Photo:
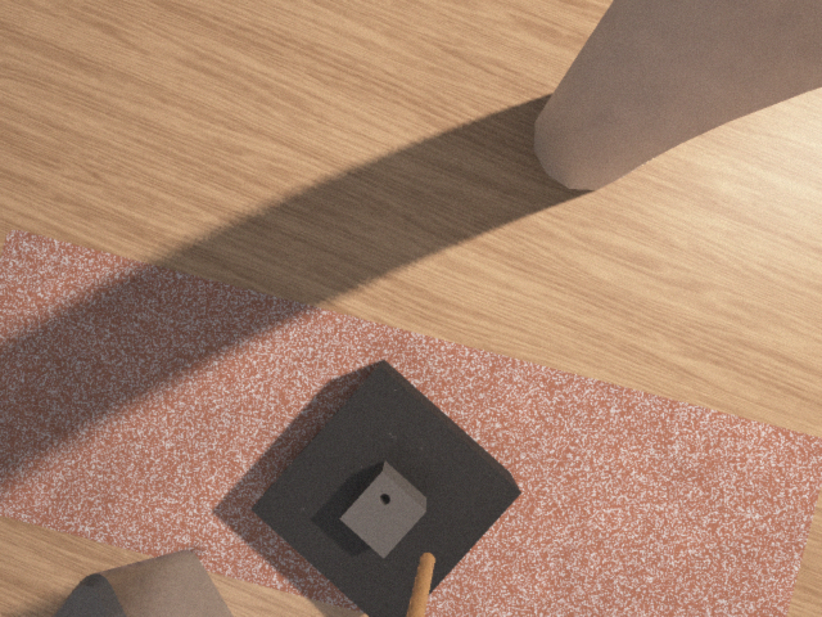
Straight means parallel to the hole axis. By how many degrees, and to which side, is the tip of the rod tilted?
8° to the right
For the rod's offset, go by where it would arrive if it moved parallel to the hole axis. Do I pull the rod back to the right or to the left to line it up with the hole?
left
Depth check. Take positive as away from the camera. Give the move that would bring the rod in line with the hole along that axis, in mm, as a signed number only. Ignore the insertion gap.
+12
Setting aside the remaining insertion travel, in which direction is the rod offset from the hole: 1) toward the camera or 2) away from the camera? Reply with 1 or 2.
1
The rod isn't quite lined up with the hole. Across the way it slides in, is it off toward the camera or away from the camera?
toward
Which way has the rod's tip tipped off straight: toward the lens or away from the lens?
Toward the lens, by 4°.
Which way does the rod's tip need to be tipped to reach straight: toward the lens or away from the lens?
Away from the lens, by 4°.
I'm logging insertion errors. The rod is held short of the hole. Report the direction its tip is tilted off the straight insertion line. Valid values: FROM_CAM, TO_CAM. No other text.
TO_CAM
